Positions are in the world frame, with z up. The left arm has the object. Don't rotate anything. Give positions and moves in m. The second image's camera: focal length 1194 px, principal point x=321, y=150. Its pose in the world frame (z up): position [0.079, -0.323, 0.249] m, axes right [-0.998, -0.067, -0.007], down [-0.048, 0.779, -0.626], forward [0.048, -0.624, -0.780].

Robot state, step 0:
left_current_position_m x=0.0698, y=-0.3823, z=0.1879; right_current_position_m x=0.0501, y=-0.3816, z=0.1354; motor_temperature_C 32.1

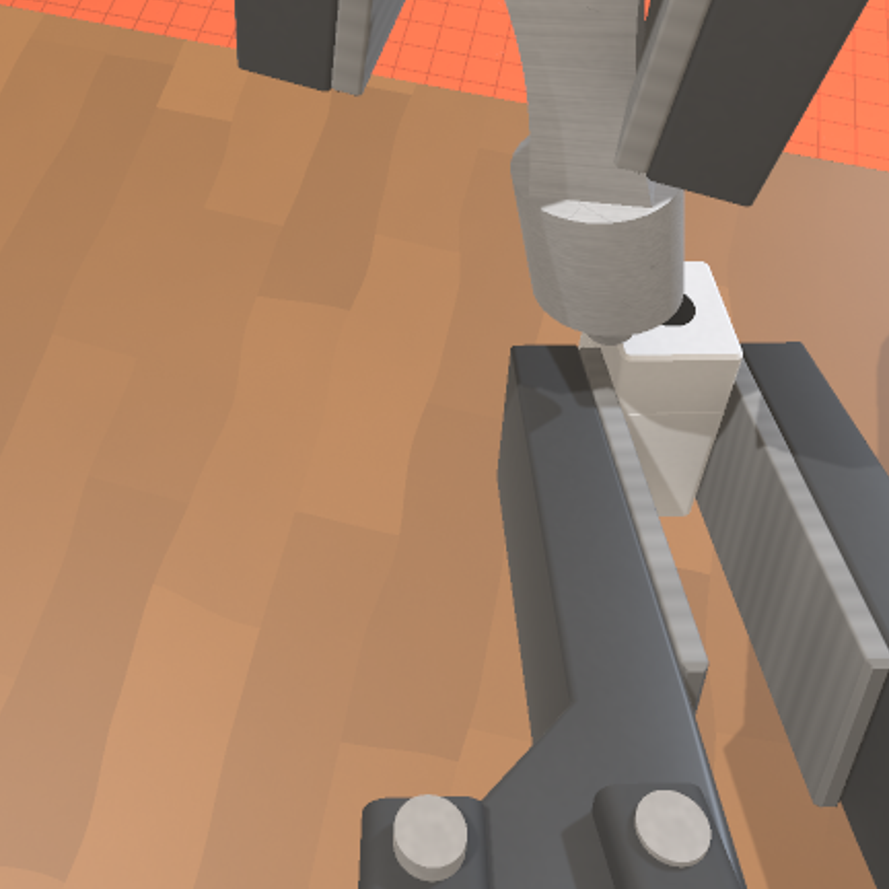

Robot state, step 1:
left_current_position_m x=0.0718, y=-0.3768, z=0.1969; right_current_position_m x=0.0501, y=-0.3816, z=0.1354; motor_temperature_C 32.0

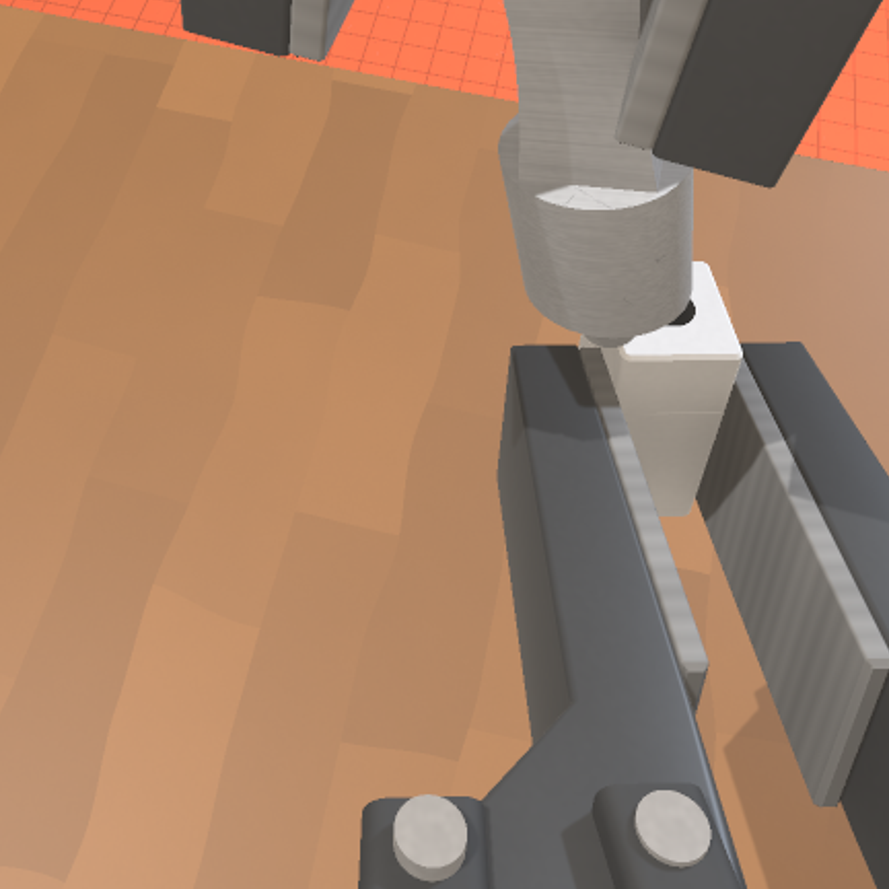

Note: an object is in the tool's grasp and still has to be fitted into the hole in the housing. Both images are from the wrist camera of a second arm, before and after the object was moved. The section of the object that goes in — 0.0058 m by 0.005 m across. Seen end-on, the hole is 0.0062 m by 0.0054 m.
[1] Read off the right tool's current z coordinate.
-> 0.1354
